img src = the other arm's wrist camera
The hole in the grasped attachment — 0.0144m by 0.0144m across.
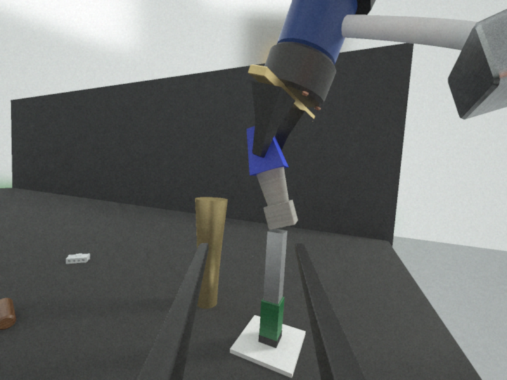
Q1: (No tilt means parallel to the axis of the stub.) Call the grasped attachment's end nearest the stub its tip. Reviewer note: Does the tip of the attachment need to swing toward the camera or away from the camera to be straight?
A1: The tip needs to swing 3° away from the camera.
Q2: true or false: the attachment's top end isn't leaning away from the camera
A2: false
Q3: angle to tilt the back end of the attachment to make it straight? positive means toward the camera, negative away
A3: +3°
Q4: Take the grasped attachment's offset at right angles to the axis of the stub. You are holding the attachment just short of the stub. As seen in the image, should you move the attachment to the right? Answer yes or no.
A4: No
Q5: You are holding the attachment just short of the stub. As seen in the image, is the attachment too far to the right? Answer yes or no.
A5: Yes
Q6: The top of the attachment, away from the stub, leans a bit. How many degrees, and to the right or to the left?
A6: 18° to the left
